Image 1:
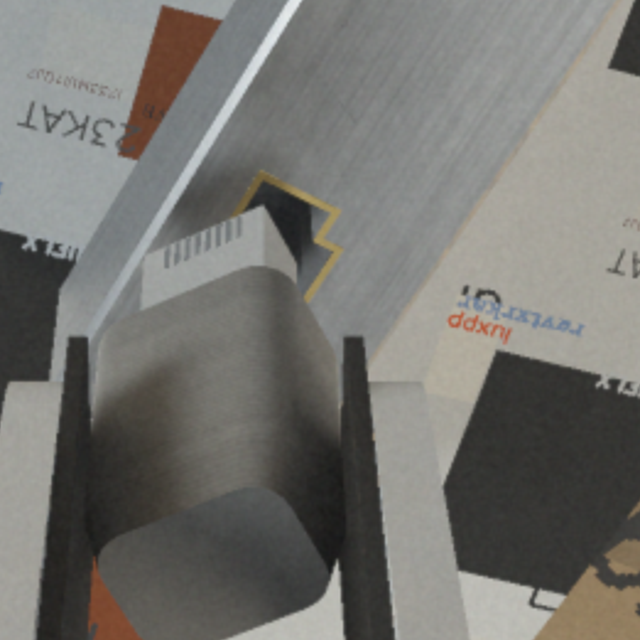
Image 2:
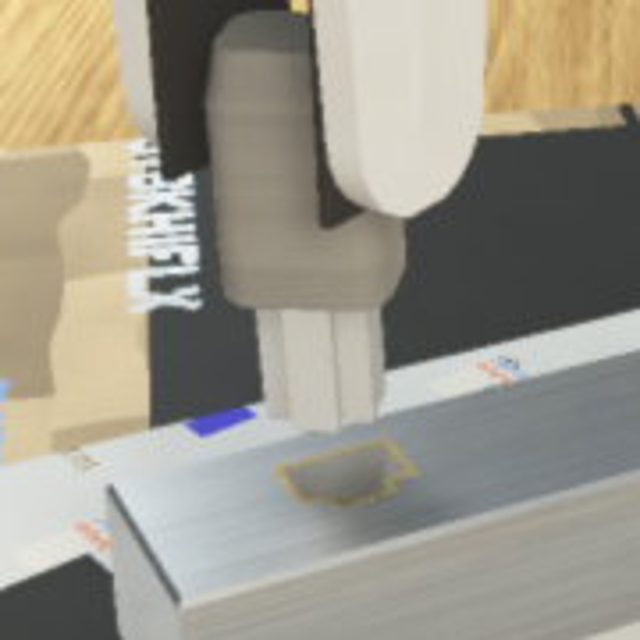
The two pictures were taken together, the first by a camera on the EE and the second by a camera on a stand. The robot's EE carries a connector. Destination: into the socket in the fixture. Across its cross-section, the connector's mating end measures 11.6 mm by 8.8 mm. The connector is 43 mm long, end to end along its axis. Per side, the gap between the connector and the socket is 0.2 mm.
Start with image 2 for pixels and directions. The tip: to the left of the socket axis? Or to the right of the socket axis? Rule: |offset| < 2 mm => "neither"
neither
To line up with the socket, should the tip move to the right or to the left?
Right
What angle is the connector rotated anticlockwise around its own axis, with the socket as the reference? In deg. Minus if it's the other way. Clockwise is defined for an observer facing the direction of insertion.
-34.4
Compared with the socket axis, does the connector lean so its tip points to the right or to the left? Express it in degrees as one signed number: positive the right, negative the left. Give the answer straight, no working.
1.4
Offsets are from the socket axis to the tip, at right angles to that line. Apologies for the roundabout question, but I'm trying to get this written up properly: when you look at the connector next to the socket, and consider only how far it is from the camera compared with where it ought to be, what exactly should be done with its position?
Move it closer to the camera
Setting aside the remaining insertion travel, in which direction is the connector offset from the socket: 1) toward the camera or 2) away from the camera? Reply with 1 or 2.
2
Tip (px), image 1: (220, 258)
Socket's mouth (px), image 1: (264, 247)
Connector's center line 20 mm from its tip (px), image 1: (217, 389)
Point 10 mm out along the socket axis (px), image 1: (266, 305)
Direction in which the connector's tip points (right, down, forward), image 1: [0.01, -0.48, 0.88]
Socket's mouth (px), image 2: (345, 470)
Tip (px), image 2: (327, 406)
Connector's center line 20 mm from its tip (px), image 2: (313, 238)
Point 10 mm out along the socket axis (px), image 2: (341, 388)
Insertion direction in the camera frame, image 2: [0.01, 0.92, 0.39]
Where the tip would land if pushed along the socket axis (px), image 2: (329, 451)
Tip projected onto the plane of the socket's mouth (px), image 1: (220, 226)
